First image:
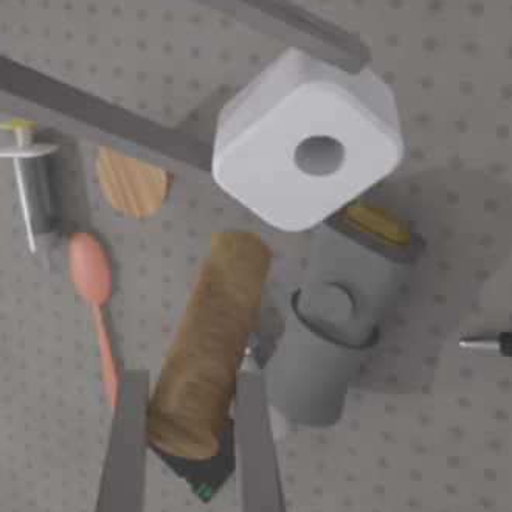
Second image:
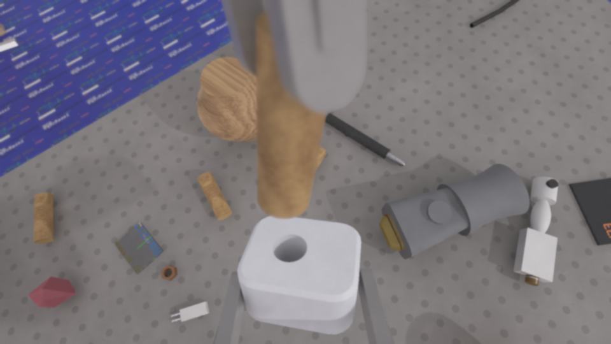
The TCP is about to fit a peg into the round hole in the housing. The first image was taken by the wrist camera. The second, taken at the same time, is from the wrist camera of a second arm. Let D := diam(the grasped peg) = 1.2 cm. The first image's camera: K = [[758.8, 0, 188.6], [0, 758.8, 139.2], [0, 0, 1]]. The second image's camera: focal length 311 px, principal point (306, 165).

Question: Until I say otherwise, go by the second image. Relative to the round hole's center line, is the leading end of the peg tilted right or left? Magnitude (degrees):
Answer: 7° left

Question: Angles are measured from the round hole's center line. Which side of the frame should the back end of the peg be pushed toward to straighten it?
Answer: Left

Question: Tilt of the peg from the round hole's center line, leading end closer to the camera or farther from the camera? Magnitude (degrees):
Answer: 9° farther

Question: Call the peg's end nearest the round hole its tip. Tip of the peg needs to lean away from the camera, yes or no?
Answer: No

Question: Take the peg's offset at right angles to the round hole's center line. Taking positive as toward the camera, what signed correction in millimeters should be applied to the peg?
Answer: -19 mm
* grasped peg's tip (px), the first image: (241, 252)
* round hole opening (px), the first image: (319, 156)
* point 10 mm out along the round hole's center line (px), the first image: (321, 183)
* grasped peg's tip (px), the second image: (283, 197)
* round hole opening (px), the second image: (290, 247)
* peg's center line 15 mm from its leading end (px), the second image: (288, 148)
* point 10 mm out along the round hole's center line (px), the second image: (288, 228)
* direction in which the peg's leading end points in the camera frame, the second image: [-0.11, 0.70, 0.70]
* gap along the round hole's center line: 41 mm
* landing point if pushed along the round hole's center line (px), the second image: (293, 296)
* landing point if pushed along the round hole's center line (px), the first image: (249, 125)

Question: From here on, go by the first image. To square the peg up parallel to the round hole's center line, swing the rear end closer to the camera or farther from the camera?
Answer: closer
